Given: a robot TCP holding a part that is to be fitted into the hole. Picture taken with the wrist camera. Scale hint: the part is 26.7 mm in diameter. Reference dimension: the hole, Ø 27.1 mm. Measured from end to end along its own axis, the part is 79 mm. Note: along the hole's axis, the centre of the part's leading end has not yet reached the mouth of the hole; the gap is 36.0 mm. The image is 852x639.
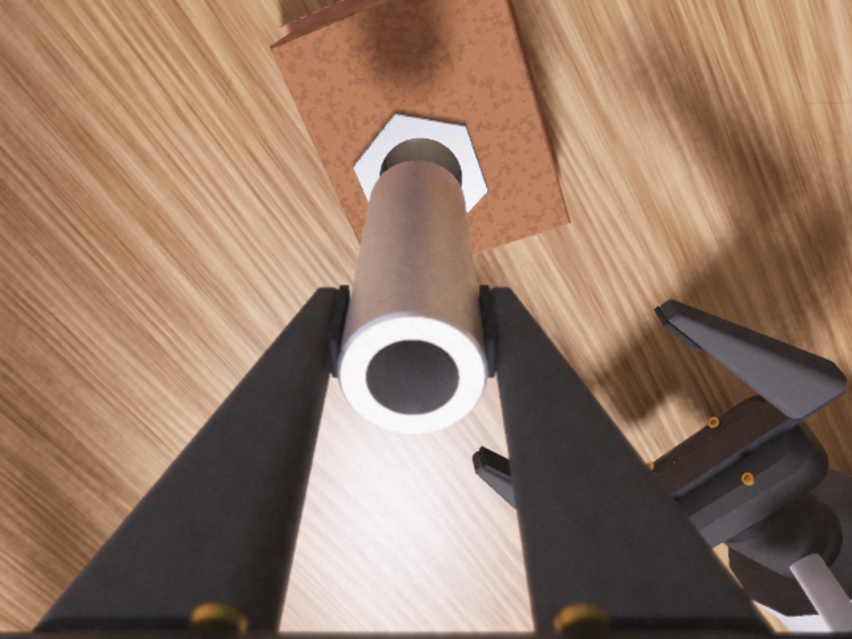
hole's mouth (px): (420, 179)
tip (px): (417, 207)
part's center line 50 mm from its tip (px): (414, 297)
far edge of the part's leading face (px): (412, 251)
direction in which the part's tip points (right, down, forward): [0.00, -0.52, 0.85]
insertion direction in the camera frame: [0.03, -0.50, 0.86]
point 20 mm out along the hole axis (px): (418, 201)
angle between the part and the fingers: 0 deg
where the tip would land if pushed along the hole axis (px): (422, 166)
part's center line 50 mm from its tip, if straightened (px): (407, 293)

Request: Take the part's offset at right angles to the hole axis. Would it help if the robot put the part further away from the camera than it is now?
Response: Yes

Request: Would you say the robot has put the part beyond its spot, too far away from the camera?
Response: No

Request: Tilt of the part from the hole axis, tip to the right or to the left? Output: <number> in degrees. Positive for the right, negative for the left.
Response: -2
